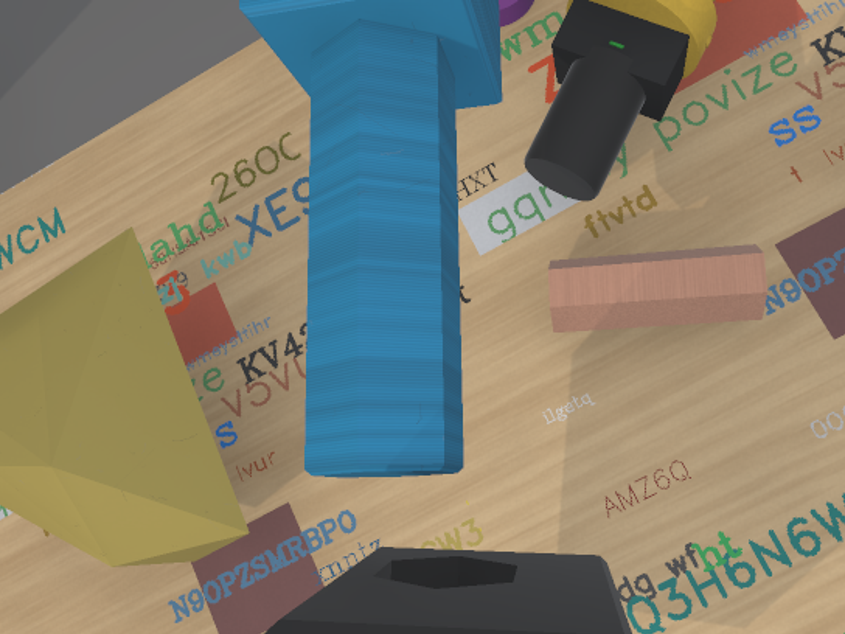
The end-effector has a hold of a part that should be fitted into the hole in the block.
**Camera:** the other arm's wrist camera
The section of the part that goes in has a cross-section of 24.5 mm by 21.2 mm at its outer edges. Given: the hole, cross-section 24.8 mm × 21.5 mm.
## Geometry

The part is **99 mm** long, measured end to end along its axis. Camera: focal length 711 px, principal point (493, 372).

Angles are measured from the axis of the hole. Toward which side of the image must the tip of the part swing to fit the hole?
Left
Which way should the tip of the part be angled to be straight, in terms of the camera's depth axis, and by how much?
Away from the camera, 7°
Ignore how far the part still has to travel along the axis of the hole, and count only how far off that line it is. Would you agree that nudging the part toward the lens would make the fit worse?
Yes
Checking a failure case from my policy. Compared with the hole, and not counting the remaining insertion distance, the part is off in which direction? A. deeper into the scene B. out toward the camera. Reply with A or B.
B
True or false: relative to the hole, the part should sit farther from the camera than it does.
True
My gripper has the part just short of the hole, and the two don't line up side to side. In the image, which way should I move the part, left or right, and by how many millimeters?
Right, 9.9 mm
